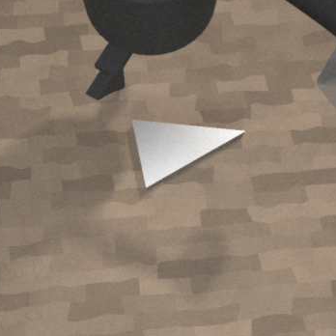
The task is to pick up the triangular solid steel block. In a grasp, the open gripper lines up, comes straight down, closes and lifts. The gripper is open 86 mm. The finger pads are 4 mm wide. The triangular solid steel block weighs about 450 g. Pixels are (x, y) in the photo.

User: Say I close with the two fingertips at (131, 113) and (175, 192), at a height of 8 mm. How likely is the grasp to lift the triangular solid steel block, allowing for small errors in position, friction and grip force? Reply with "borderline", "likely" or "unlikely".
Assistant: borderline
